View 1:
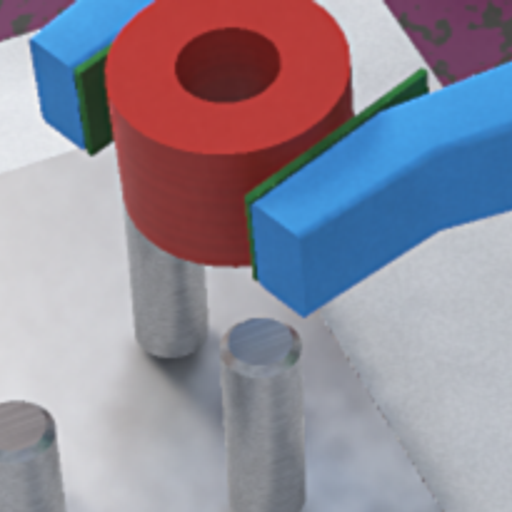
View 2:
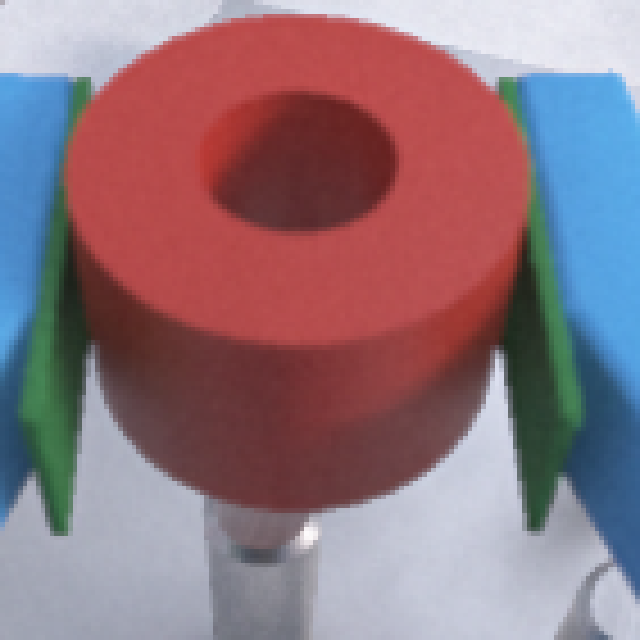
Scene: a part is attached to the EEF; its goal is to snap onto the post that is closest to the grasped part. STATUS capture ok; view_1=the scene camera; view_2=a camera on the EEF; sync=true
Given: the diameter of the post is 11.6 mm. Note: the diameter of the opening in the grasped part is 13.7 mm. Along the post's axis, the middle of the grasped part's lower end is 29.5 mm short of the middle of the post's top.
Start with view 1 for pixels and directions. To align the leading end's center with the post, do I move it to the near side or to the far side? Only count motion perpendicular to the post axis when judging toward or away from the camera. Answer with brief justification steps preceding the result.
View 1: leading end at (239, 181), post at (260, 341)
View 2: leading end at (294, 344), post at (262, 507)
Let g be the gap along the axis, d the offset away from view 1's camera, and s the offset to the right in view 1
s ≈ -1.8 mm
In view 1 it looks 21.4 mm out along the axis: 0.68 g + 0.73 d = 21.4
In view 2 it looks 13.2 mm out along the axis: 0.44 g - 0.59 d - 0.67 s = 13.2
Solving: g = 29.6 mm, d = 1.7 mm
Answer: Near side
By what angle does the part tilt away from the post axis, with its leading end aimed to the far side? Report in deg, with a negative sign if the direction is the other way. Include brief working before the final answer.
Leading end at (239, 181)
20 mm back along its center line: (228, 72)
If it were straight, that would be at (233, 68)
The difference has a component of 3.5 px to the near side
At about 5.33 px/mm, that's 3.5 / 5.33 = 0.7 mm
Its back end leans asin(0.7 / 20) = 2° that way, so its leading end points to the far side
Answer: +2
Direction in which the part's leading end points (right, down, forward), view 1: [0.06, 0.57, 0.82]
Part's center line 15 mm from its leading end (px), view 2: (297, 220)
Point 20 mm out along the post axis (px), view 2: (262, 405)
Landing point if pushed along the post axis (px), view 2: (289, 506)
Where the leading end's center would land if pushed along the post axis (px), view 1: (247, 332)
